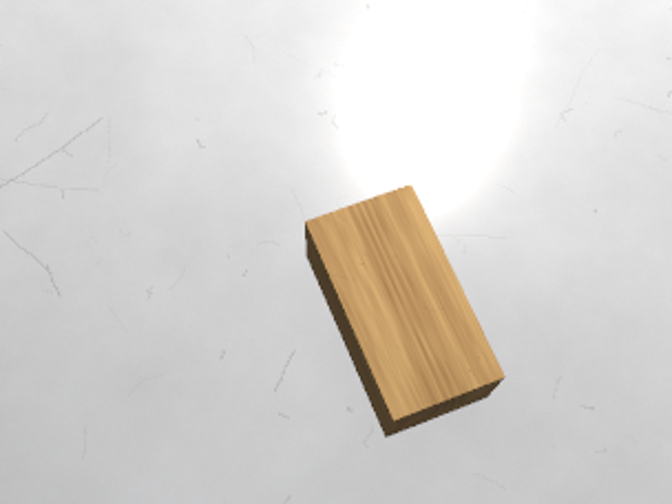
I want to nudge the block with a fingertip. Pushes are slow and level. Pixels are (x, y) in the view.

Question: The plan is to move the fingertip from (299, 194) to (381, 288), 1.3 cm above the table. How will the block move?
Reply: It slides along with almost no turn.
